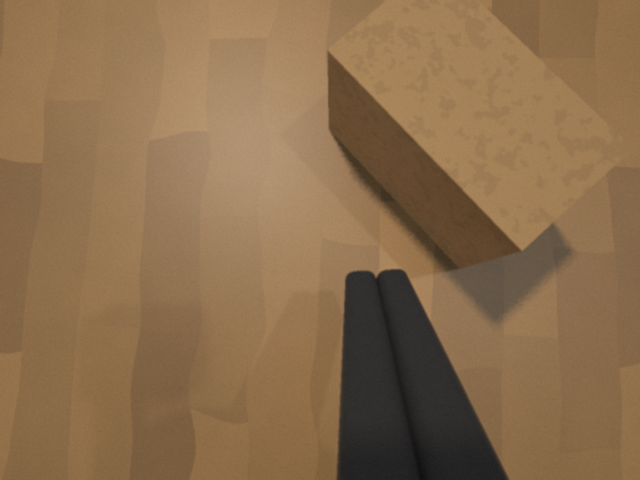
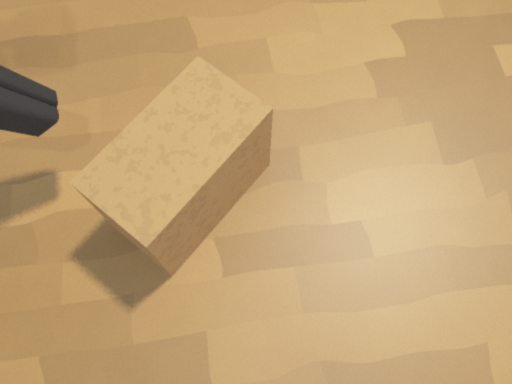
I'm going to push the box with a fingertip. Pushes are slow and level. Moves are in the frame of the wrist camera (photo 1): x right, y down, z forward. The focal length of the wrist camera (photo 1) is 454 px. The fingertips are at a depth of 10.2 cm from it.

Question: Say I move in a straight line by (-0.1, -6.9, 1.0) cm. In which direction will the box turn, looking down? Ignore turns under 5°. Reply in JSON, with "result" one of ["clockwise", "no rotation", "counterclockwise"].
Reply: {"result": "clockwise"}

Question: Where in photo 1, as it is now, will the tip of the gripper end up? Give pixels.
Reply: (366, 8)

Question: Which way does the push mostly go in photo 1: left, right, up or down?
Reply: up

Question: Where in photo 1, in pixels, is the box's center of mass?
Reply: (449, 136)
